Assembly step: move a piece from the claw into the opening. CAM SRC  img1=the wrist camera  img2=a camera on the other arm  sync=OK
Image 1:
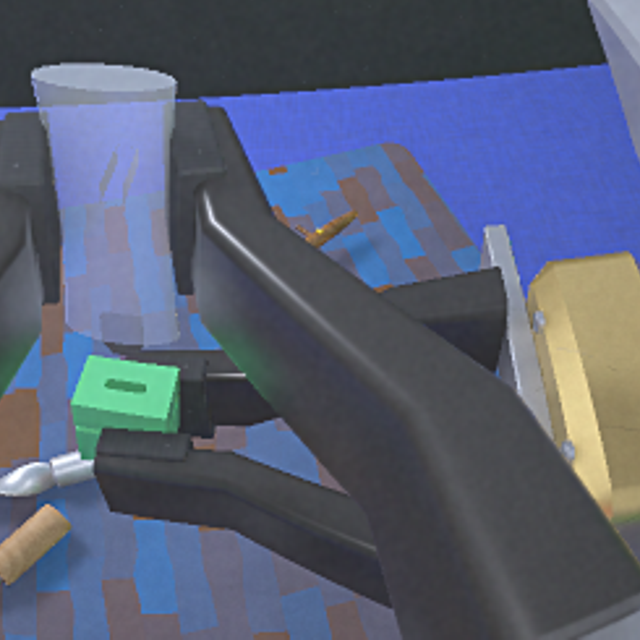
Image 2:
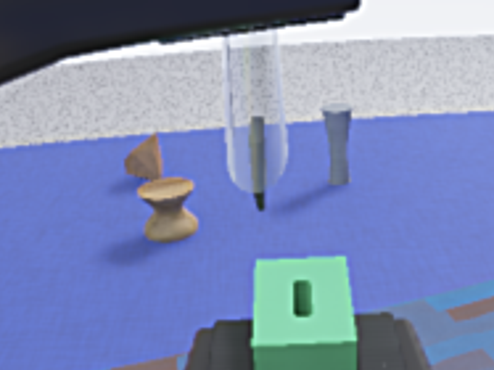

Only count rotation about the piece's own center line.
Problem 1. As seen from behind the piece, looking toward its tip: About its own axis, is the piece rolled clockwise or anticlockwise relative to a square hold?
Clockwise

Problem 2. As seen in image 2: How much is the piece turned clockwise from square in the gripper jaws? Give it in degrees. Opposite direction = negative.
17

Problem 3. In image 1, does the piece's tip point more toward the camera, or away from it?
Away
